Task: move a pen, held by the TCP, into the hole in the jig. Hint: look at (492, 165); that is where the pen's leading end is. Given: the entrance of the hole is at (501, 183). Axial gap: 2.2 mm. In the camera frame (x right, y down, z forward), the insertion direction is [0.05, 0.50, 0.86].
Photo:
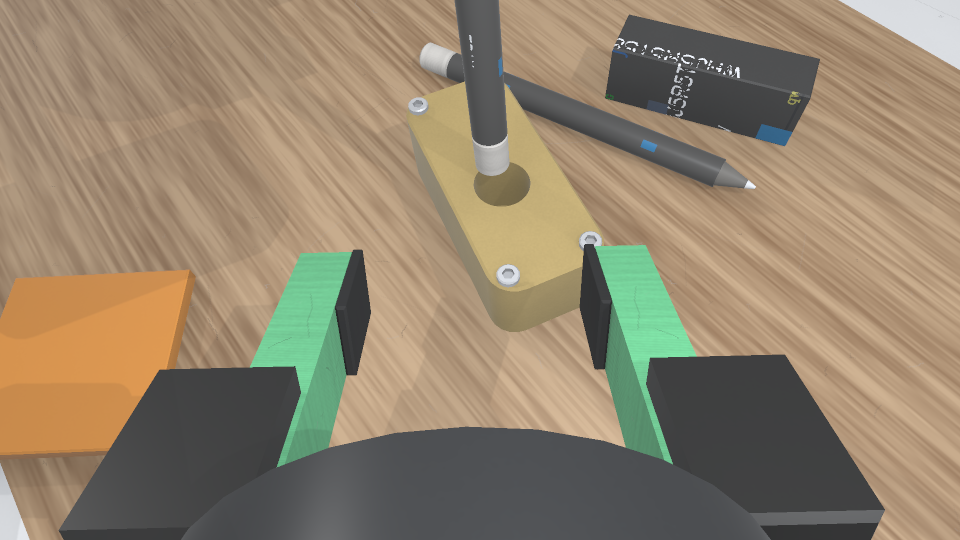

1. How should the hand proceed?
Swing the pen's upper end 4° closer to the camera, pivoting on its lower end. Move the pen 2.7 mm right and 5.8 mm closer to the camera. Then slide it straight in.
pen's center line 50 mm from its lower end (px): (479, 30)
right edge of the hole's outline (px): (530, 182)
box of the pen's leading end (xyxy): [479, 155, 506, 175]
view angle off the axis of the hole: 38°
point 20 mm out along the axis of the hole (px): (500, 141)
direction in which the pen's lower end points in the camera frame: [0.08, 0.56, 0.82]
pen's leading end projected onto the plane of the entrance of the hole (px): (492, 169)
